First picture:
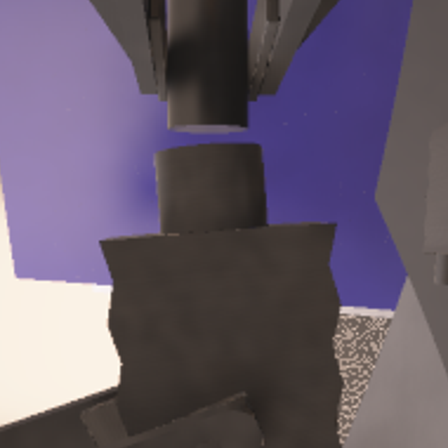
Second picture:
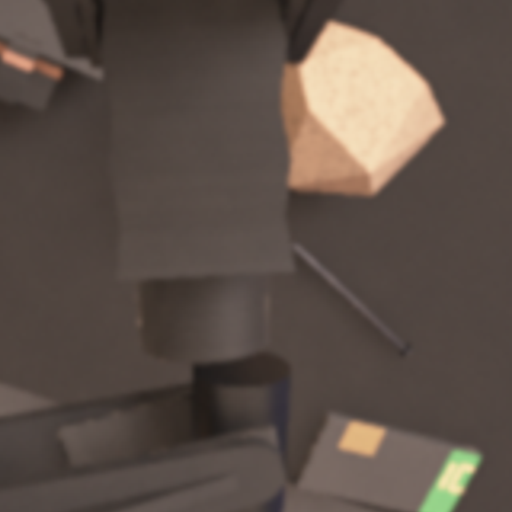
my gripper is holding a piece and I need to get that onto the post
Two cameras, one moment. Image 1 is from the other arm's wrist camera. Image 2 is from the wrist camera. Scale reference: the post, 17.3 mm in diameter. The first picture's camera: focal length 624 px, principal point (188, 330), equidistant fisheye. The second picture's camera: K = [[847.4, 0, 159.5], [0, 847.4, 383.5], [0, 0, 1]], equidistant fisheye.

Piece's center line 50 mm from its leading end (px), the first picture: (226, 388)
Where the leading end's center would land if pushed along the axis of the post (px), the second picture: (204, 369)
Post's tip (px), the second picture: (241, 367)
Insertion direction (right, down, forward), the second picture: [0.02, 0.91, 0.41]
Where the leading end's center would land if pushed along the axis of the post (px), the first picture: (208, 126)
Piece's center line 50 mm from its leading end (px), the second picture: (188, 43)
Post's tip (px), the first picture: (208, 129)
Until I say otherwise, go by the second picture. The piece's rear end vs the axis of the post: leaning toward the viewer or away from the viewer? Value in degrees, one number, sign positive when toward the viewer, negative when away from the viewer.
-4
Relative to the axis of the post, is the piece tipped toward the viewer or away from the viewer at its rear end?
Away
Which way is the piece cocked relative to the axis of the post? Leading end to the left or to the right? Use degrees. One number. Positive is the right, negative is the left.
+3
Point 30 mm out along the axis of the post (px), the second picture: (243, 195)
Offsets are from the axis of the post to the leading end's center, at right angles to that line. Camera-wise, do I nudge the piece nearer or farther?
farther
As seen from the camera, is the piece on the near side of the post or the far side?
near
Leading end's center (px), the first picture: (208, 149)
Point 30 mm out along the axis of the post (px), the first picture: (207, 268)
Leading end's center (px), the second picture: (204, 343)
